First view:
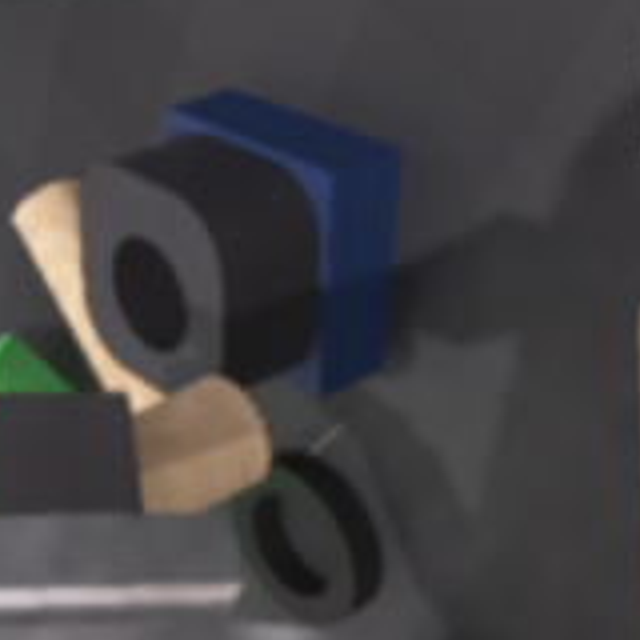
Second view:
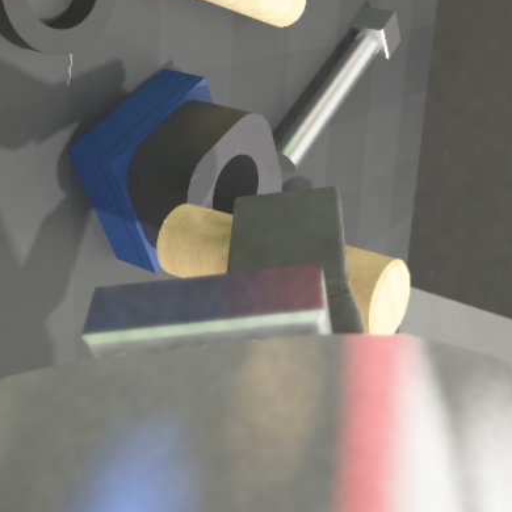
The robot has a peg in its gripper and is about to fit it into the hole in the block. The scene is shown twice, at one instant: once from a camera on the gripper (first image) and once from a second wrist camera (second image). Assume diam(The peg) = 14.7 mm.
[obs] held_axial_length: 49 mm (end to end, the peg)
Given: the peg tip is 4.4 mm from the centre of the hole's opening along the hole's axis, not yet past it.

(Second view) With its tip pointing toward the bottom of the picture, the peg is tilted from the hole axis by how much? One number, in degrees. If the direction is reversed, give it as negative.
2
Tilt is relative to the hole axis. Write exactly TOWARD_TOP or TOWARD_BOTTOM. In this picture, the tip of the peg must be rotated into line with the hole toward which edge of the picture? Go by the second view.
TOWARD_TOP
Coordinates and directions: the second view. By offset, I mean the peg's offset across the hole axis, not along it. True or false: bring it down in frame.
False
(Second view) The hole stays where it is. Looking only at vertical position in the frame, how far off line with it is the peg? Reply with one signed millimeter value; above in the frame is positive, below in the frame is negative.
-13.5 mm
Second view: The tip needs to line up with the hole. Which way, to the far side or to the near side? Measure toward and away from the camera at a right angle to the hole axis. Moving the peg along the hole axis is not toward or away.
far side
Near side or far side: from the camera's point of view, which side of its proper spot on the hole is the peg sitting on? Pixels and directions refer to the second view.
Near side
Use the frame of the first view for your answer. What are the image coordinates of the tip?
(235,427)
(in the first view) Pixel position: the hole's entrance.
(148,295)
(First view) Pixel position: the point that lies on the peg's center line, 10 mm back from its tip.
(173,458)
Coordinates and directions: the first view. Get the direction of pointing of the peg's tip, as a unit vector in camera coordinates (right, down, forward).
[0.82, -0.36, 0.44]
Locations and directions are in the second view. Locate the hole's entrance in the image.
(236,190)
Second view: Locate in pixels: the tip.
(178,238)
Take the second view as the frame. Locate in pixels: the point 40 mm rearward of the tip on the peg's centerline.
(349,288)
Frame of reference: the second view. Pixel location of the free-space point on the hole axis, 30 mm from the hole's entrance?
(348,223)
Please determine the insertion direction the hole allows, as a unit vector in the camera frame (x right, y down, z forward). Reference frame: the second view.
[-0.85, -0.22, 0.48]
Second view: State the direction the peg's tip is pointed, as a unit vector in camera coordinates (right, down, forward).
[-0.85, -0.18, 0.50]
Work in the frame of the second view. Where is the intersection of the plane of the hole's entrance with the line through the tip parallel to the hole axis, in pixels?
(162,232)
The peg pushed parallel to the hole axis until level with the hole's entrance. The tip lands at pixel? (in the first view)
(260,415)
